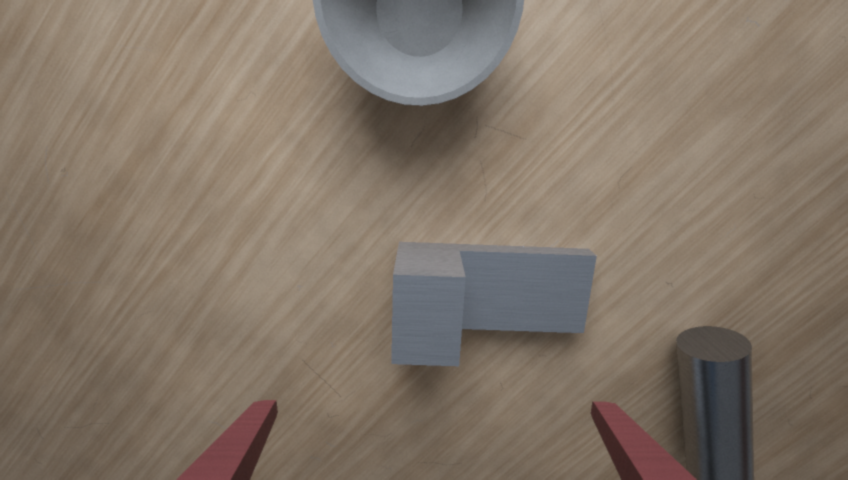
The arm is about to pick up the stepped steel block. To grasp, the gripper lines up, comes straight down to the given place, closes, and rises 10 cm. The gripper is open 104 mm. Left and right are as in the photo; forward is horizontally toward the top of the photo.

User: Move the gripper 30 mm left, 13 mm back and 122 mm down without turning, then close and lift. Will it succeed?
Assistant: Yes
